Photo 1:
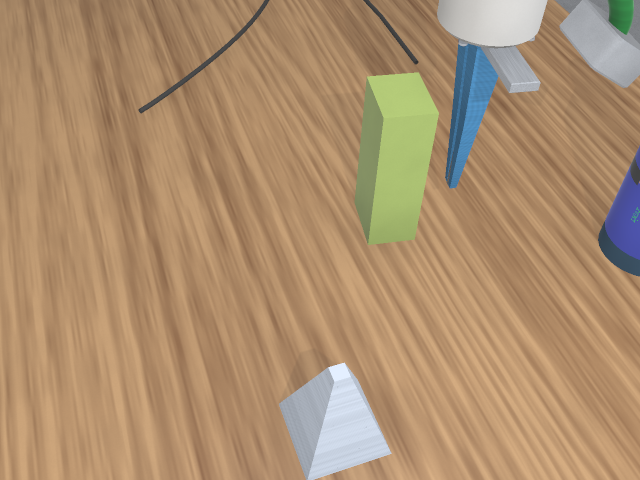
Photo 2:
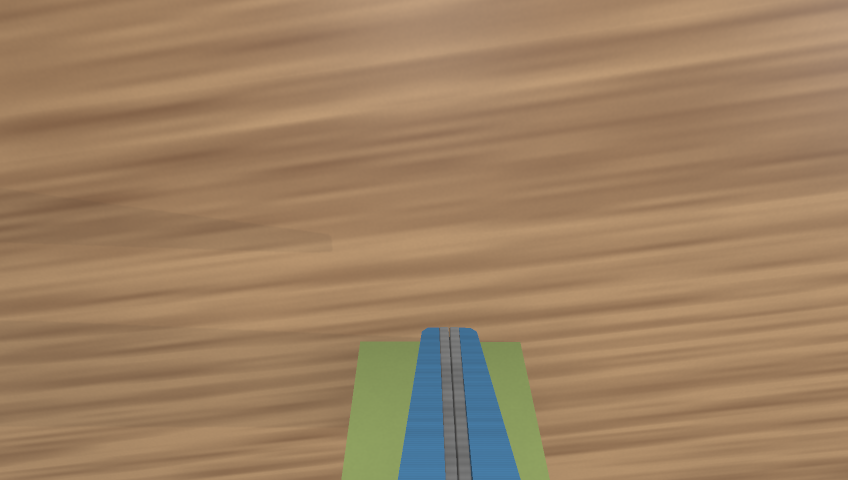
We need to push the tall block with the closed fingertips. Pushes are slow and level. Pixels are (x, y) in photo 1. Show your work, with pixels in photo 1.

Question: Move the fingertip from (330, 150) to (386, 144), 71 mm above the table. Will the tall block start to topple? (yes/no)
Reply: Center of mass: (392, 162)
The push is 71 mm up, and the edge of the base is 17 mm past the center of mass.
Tipping takes table friction over about 0.2, and most tables have more.
Answer: yes
